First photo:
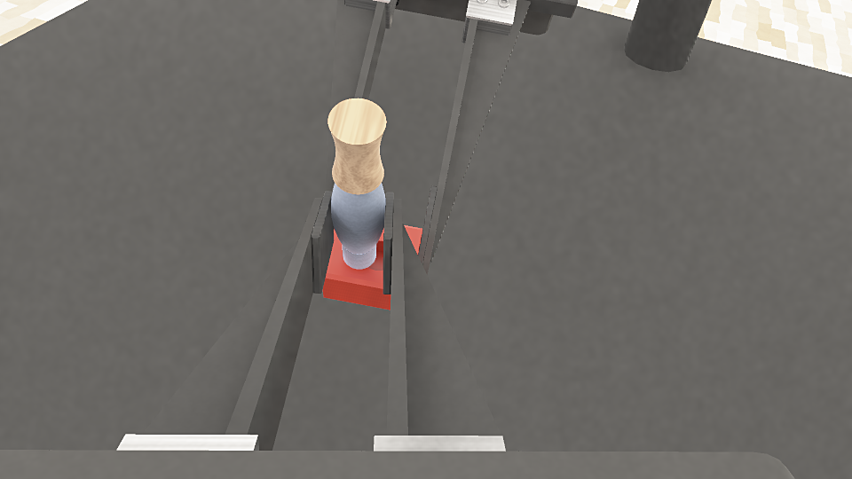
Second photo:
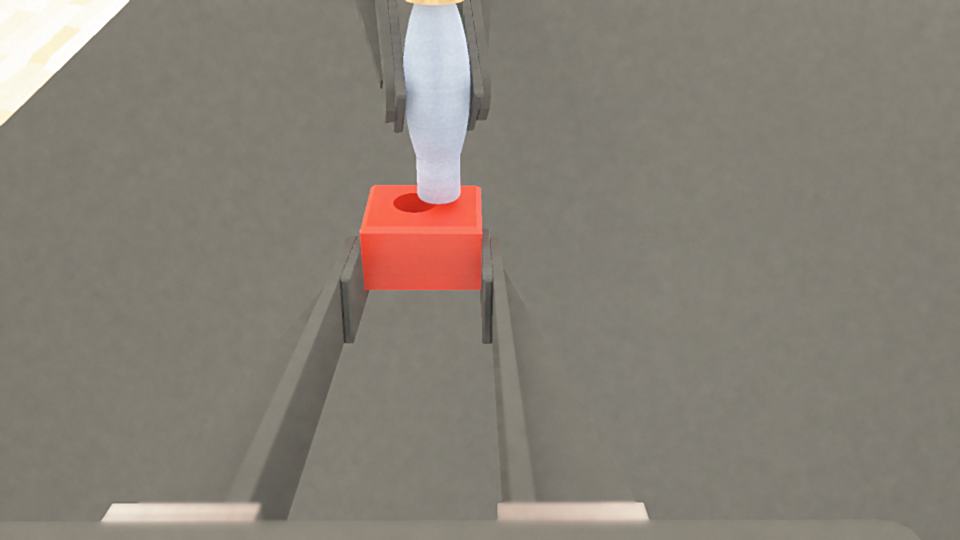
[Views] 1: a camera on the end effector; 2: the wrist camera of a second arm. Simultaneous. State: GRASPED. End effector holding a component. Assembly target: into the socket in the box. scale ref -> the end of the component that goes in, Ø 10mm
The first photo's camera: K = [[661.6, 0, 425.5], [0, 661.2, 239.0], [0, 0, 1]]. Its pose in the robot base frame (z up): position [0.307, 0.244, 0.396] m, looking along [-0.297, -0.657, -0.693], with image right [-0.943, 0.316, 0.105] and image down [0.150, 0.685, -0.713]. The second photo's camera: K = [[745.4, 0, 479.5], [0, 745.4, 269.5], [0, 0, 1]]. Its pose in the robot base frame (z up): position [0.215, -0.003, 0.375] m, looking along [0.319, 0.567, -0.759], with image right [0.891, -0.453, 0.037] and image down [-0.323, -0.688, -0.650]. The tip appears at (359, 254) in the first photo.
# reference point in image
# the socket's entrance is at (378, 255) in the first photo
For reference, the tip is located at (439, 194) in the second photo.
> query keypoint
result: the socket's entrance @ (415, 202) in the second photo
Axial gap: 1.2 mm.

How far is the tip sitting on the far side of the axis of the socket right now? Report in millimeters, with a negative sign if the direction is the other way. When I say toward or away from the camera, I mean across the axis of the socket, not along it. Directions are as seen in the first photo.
-0.5
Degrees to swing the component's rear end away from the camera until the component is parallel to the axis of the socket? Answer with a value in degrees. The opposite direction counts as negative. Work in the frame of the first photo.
1
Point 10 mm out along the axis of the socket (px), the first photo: (379, 239)
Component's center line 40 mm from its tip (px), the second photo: (435, 18)
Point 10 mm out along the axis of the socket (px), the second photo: (413, 162)
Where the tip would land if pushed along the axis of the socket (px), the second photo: (439, 199)
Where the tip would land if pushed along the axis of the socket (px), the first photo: (359, 256)
